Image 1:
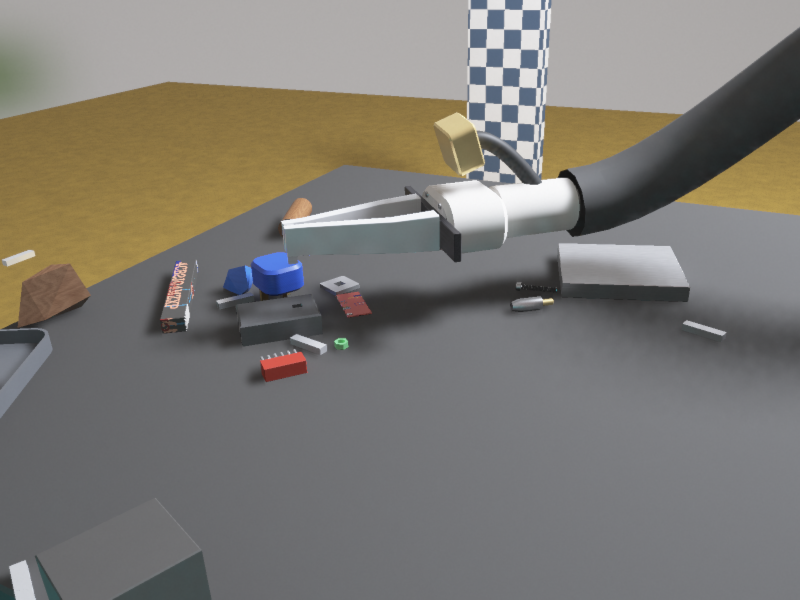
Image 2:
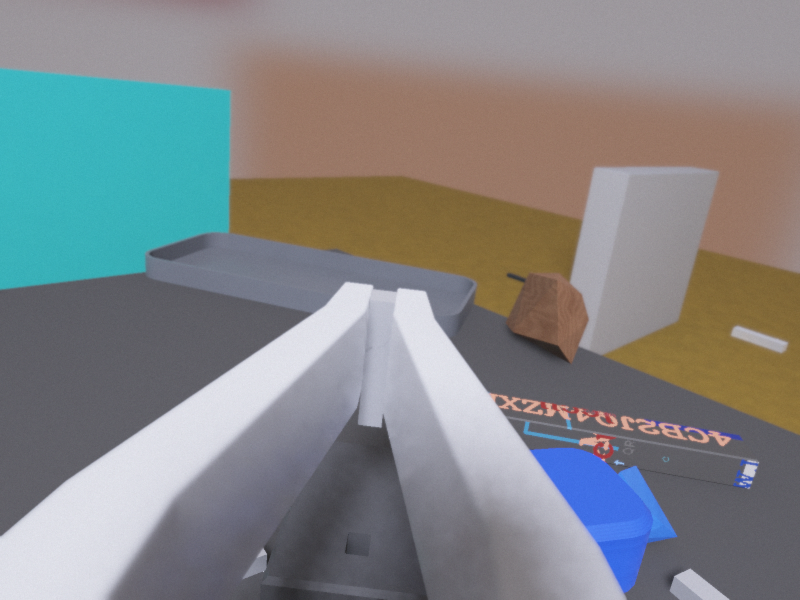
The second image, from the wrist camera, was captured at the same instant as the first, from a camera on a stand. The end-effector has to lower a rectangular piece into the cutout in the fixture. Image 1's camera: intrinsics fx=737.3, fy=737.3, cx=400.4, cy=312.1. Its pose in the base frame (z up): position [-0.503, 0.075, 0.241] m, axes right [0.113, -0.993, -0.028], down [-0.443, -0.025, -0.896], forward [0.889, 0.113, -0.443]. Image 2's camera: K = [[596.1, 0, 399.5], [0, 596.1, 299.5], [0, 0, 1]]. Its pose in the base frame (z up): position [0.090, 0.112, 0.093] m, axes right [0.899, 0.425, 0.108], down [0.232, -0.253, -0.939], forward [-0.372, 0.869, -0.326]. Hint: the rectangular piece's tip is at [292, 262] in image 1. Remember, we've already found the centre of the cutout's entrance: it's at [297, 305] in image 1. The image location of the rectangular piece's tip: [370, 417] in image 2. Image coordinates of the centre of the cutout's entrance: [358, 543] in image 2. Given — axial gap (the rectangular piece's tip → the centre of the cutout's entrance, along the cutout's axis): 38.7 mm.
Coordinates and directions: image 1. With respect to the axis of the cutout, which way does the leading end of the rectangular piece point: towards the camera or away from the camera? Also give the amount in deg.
0°
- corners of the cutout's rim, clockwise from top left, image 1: [291, 304], [301, 303], [302, 306], [292, 308]
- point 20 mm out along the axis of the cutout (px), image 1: [295, 283]
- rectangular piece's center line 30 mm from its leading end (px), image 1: [289, 227]
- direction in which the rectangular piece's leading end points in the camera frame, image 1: [0.03, 0.90, 0.44]
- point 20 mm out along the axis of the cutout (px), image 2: [364, 481]
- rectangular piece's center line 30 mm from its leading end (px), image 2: [383, 305]
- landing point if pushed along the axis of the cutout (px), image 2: [357, 543]
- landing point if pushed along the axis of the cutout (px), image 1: [297, 305]
